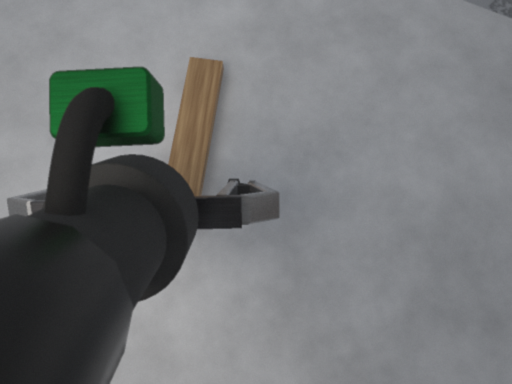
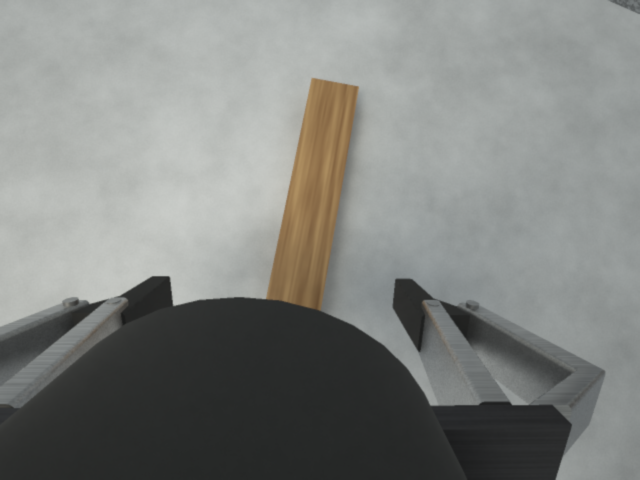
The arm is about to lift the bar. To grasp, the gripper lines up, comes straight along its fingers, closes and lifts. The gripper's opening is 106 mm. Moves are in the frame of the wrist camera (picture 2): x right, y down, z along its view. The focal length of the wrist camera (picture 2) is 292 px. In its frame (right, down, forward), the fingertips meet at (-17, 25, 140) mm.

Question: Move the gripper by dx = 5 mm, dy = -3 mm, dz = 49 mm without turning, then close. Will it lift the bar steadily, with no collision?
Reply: Yes

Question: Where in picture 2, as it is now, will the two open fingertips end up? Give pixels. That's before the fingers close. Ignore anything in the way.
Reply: (218, 274) and (381, 275)

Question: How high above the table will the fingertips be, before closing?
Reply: 9 mm
